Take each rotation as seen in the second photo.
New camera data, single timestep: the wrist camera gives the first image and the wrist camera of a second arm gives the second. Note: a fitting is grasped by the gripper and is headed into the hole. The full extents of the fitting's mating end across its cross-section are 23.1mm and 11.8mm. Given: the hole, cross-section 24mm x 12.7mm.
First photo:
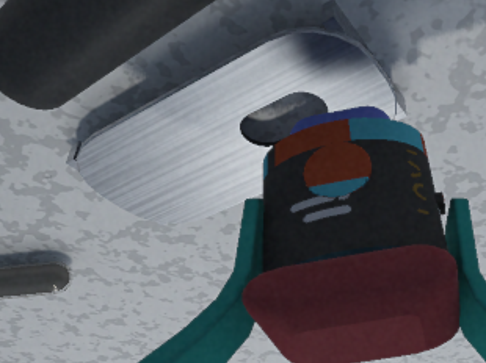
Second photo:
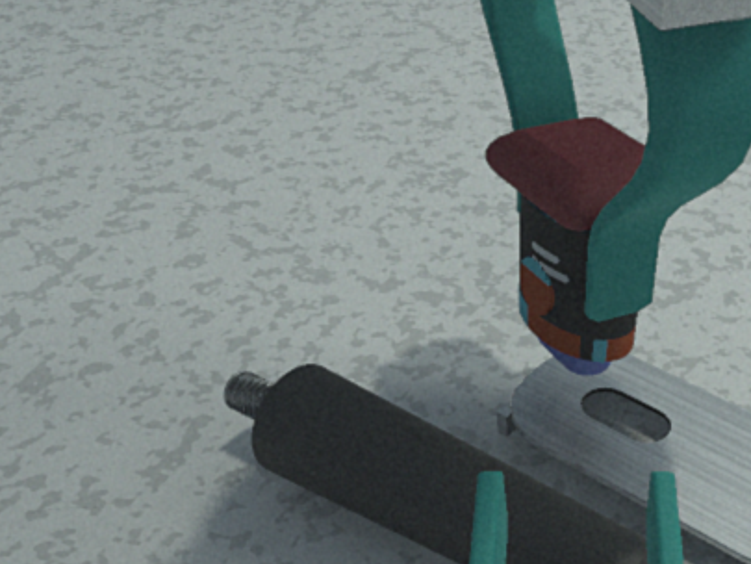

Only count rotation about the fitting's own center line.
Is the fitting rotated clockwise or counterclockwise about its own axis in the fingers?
counterclockwise
